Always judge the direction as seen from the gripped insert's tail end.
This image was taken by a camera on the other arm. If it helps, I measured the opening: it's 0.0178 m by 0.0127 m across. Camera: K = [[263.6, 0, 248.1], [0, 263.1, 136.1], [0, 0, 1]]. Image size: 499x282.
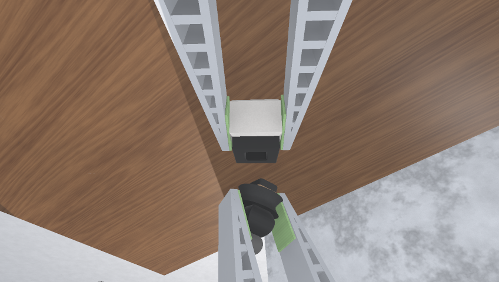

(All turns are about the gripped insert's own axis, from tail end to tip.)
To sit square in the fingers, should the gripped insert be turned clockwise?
Yes
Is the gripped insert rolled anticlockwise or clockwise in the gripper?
Anticlockwise
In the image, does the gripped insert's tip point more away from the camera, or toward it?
Away
